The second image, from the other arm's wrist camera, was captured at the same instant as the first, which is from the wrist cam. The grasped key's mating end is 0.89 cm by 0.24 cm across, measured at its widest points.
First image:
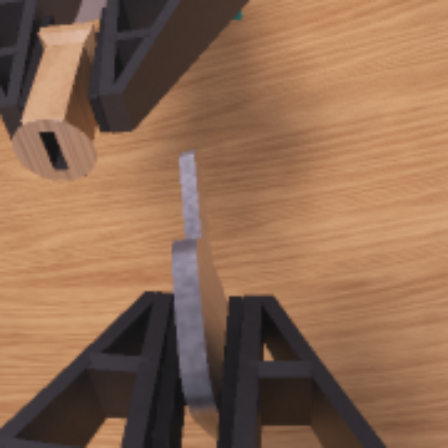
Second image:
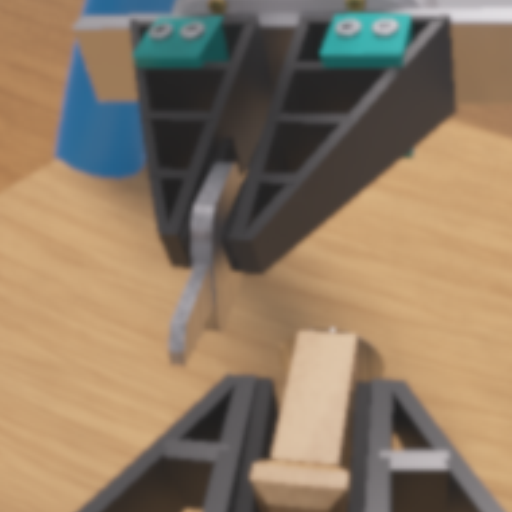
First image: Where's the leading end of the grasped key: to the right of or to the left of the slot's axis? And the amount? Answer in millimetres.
23 mm right
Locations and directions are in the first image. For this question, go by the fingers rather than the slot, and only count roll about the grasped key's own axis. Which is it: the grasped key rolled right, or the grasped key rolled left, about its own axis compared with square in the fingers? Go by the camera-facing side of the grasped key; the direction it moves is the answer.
left
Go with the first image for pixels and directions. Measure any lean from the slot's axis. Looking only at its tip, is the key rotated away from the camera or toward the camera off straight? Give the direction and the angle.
Toward the camera, 9°
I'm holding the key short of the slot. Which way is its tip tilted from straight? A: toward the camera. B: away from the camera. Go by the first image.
A
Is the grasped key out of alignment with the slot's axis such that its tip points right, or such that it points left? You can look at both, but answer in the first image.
left
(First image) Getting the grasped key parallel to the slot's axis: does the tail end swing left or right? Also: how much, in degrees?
7 degrees left
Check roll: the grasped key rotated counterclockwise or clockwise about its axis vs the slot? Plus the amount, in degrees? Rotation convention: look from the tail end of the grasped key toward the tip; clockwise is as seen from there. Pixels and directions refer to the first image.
2 degrees counterclockwise
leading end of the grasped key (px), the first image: x=191, y=155
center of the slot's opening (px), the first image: x=54, y=151
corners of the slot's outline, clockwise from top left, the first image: x=38, y=132, x=54, y=131, x=69, y=169, x=54, y=170
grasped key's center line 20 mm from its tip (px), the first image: x=200, y=262
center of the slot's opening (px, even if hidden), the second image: x=331, y=364
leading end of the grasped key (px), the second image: x=176, y=358
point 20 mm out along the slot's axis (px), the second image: x=347, y=268
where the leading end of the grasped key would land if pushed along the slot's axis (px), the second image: x=176, y=360
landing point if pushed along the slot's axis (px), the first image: x=191, y=153
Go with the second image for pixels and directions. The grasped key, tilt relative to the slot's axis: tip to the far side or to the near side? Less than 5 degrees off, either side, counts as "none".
near side
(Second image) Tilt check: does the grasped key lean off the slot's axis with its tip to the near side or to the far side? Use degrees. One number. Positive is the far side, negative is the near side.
-11
